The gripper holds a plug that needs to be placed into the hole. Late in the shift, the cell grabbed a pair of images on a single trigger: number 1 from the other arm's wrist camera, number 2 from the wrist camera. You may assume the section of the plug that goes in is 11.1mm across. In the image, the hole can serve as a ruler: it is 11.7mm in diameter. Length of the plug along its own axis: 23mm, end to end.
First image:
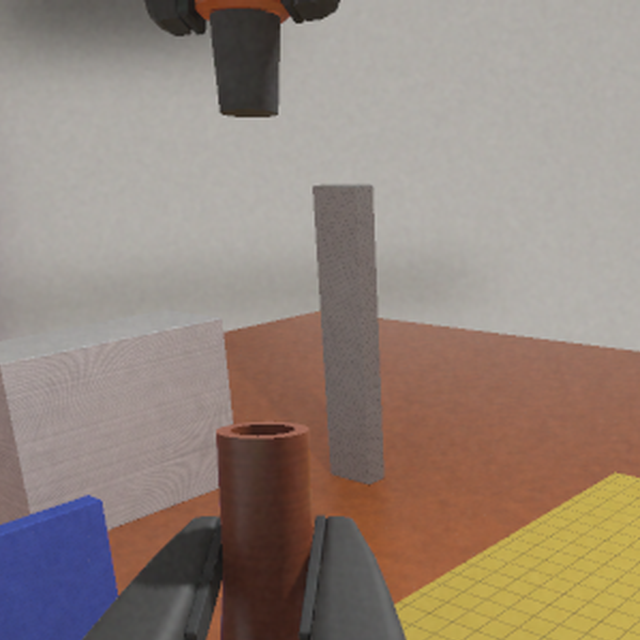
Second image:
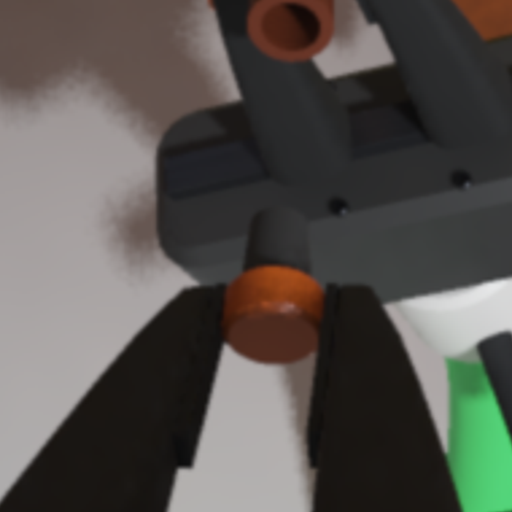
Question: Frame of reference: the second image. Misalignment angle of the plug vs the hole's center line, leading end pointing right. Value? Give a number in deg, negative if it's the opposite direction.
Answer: 0
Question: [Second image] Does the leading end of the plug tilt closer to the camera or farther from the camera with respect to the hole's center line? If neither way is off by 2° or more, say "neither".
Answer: neither
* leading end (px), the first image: (249, 113)
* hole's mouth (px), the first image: (262, 429)
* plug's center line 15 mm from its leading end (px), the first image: (244, 13)
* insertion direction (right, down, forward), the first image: [0.00, 0.96, 0.27]
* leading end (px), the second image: (279, 226)
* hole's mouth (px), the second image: (290, 27)
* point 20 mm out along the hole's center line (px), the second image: (287, 94)
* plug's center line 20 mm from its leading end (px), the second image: (274, 322)
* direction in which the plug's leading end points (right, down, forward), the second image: [-0.03, -0.76, 0.65]
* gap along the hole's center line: 53.3 mm
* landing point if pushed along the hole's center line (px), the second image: (290, 27)
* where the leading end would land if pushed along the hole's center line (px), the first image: (262, 429)
